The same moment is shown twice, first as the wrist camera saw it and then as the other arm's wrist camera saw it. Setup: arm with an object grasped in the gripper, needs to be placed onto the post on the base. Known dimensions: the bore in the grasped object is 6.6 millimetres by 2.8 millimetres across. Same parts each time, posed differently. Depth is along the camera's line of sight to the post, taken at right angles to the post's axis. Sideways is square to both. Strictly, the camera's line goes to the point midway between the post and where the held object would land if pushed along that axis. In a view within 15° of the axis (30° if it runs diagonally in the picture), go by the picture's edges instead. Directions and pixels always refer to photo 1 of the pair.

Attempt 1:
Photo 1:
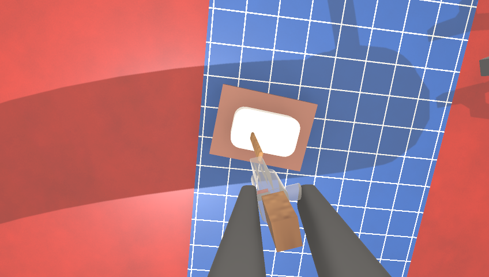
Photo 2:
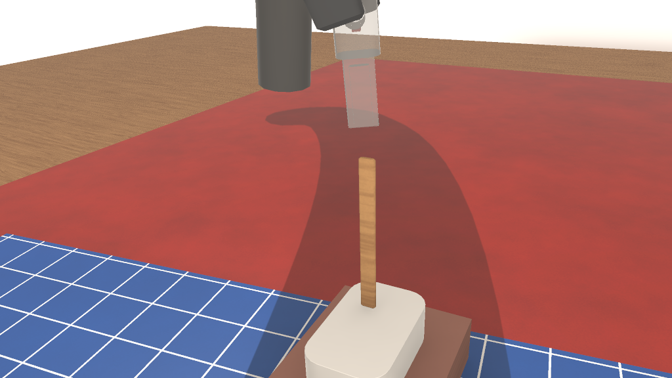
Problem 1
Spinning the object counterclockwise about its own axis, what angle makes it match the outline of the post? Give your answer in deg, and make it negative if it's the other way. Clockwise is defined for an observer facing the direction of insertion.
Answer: -24.2

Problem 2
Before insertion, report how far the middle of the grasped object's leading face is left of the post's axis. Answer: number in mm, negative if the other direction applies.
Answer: +3.2

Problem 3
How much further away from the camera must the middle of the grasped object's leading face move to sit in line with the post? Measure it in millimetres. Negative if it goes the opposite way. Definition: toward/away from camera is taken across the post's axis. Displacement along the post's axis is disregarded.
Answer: -0.6

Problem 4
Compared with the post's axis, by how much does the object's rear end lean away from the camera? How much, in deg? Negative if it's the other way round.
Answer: +3.9

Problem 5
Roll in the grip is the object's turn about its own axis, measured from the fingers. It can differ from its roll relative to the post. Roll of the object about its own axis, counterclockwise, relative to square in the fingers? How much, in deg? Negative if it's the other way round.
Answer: +12.0
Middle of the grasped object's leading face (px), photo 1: [257, 165]
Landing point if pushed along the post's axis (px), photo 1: [255, 160]

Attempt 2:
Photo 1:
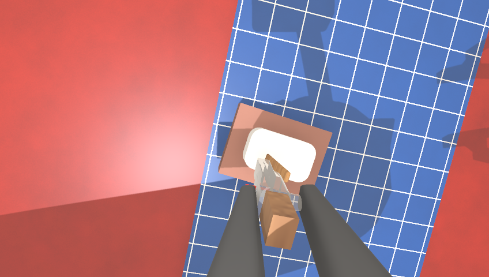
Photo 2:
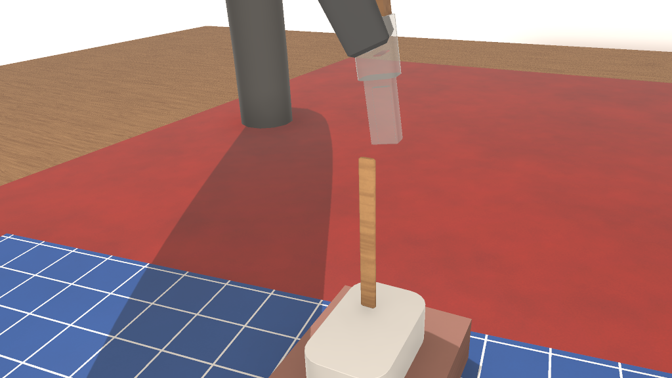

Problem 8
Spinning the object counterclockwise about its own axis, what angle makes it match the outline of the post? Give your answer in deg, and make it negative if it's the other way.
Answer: -5.9

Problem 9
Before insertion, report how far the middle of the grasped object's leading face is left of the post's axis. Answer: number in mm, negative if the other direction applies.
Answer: +14.4

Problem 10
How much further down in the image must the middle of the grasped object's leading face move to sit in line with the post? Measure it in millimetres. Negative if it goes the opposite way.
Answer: +5.8

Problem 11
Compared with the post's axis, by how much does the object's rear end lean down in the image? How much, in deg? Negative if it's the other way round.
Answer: +7.1

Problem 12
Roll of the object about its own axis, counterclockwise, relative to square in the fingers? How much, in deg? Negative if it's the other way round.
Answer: -12.4
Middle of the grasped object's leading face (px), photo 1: [261, 167]
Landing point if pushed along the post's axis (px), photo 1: [261, 167]

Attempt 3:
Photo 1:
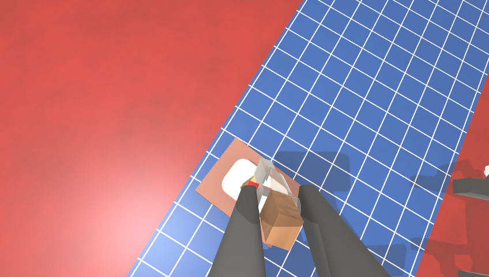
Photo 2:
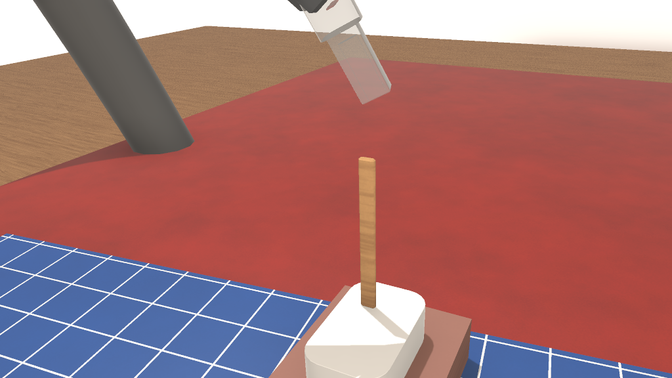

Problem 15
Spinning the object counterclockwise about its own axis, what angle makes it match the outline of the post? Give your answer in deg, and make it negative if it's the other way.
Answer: -16.5

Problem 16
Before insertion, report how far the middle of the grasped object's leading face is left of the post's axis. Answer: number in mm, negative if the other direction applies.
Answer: -1.0

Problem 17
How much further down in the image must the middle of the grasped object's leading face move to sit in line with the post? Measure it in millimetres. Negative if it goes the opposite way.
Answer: +3.3

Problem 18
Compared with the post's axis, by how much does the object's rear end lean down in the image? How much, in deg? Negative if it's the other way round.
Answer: +27.0

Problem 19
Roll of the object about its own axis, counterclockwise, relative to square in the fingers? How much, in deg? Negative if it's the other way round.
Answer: -21.7
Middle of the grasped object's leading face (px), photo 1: [262, 167]
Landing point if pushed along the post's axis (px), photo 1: [256, 172]

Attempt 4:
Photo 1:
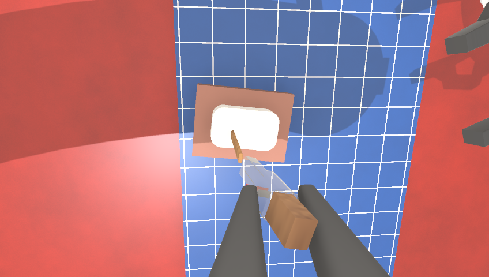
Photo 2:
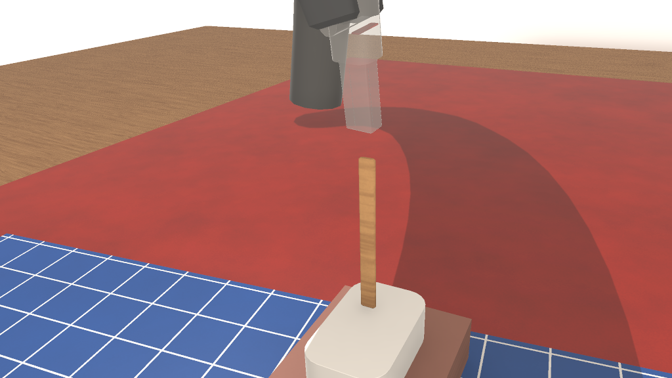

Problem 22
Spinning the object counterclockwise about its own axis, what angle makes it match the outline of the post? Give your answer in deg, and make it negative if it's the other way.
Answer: +10.9

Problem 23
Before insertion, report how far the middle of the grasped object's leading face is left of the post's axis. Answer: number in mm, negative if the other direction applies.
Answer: -2.1

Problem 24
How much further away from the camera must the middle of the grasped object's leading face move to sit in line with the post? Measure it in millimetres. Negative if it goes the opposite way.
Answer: -0.9

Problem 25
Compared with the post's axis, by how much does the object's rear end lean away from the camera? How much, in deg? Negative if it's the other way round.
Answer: +4.6

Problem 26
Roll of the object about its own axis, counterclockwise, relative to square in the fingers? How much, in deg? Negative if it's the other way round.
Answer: -17.5
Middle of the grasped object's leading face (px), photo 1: [247, 165]
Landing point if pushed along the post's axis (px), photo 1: [244, 158]

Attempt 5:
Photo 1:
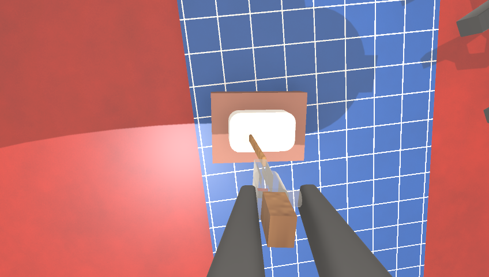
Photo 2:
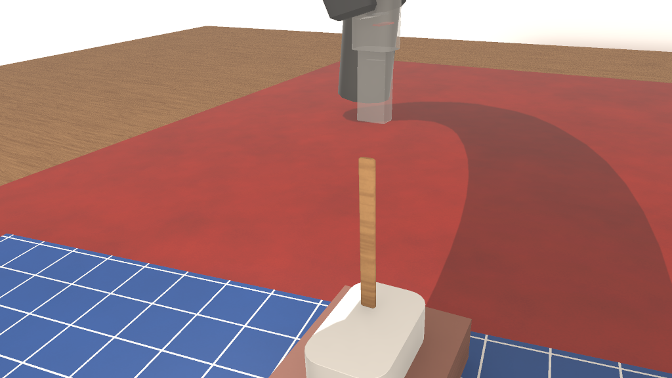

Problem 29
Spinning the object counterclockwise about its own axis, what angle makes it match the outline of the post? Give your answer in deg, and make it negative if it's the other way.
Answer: +3.5

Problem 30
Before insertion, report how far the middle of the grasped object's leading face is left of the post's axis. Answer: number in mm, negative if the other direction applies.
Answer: +4.0

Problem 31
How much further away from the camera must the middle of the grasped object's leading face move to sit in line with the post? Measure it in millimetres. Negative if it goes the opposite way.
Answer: +2.8

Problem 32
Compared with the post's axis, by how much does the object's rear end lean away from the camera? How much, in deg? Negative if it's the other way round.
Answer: -1.5

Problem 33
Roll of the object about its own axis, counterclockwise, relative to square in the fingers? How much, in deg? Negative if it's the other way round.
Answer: -3.5
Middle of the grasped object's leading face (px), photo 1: [259, 168]
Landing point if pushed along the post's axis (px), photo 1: [256, 161]

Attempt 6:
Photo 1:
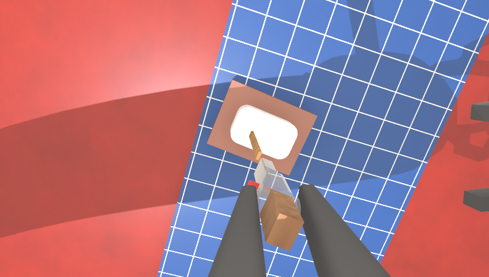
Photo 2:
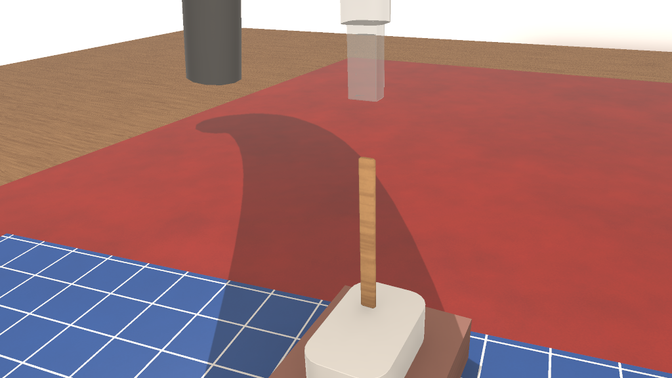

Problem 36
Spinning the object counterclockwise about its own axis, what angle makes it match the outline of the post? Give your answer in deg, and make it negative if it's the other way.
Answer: 0.0

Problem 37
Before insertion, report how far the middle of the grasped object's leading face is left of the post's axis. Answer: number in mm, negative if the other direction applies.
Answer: +0.1

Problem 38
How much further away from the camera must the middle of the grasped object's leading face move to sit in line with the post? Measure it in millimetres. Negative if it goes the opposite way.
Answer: -0.1

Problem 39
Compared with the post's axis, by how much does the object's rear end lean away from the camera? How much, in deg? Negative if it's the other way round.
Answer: -0.2

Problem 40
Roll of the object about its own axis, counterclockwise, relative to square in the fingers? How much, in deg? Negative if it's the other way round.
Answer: -22.8
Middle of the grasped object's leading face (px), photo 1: [262, 167]
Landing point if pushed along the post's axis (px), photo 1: [258, 156]
